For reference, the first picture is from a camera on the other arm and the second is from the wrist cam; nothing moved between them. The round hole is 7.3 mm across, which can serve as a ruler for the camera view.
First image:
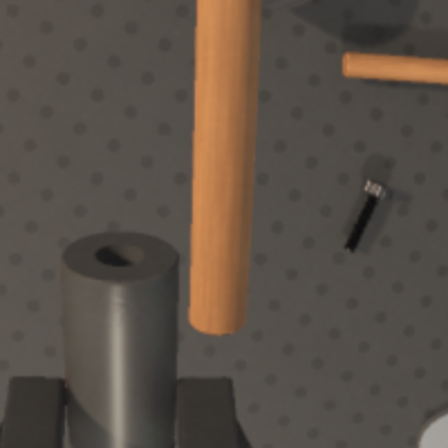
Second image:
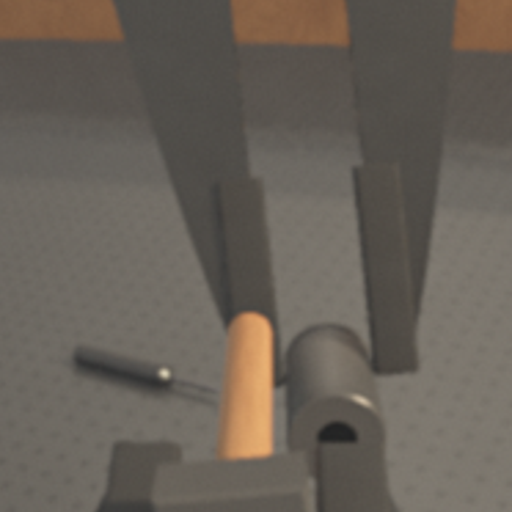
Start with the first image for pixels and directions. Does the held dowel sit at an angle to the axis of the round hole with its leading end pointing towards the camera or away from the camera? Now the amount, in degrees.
0.0 degrees

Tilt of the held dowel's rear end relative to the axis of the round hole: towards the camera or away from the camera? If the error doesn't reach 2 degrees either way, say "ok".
ok

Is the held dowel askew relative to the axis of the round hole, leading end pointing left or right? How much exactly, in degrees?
0.0 degrees

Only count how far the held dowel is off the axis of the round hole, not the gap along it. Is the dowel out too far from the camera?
No

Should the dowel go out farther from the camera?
Yes

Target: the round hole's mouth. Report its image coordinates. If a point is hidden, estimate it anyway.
(119, 255)

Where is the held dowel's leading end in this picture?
(217, 322)

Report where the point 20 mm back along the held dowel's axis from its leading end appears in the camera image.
(223, 171)

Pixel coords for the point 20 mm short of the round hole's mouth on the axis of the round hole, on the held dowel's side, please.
(118, 124)

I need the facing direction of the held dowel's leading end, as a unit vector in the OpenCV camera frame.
[-0.01, 0.94, 0.34]

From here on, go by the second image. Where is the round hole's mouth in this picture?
(337, 440)

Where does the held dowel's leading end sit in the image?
(249, 332)

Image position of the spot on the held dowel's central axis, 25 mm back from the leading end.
(246, 393)

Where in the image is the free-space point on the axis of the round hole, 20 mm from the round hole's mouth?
(344, 495)

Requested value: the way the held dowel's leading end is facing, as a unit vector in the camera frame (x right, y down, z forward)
[-0.02, -0.22, 0.98]

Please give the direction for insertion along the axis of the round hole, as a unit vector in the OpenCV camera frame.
[-0.02, -0.22, 0.98]

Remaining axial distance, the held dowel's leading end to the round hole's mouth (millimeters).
1.5 mm

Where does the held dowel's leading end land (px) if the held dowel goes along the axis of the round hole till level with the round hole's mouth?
(249, 329)

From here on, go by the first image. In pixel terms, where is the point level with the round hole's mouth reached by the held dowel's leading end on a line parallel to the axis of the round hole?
(217, 333)
